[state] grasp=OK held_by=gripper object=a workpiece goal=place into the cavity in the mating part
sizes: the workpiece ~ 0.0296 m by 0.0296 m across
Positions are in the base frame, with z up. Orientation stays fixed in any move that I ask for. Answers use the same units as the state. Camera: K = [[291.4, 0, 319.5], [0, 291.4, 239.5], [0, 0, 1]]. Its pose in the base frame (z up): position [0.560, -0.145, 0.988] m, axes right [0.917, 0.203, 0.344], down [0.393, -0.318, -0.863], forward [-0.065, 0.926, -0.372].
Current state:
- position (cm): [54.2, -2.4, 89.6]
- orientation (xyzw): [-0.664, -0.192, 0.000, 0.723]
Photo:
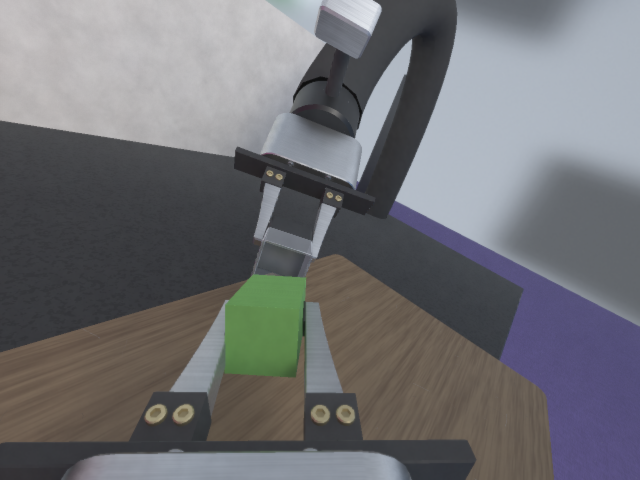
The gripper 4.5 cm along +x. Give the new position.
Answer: [58.7, -2.4, 89.6]

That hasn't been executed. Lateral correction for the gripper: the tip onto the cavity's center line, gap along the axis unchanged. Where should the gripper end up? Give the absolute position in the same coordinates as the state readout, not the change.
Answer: [53.9, -2.4, 90.0]

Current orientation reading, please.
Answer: [-0.664, -0.192, 0.000, 0.723]
